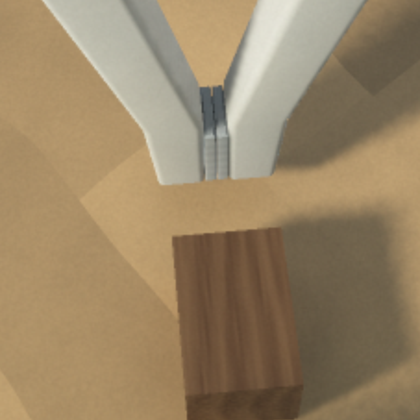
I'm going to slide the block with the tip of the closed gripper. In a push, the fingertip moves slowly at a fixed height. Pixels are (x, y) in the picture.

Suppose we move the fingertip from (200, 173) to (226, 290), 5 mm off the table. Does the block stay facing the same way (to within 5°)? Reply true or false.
true

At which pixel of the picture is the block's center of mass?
(234, 327)

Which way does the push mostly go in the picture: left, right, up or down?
down
